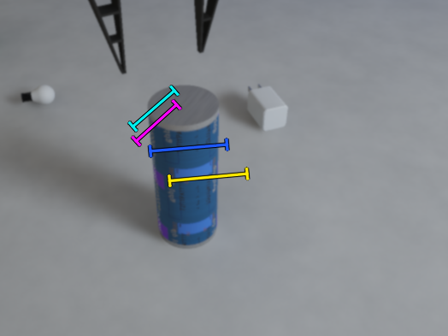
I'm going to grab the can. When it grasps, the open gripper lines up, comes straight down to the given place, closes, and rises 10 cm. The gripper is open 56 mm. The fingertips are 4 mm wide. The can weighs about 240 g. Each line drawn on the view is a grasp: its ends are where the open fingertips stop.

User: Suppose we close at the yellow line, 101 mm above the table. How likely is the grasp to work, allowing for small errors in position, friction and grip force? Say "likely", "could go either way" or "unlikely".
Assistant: unlikely
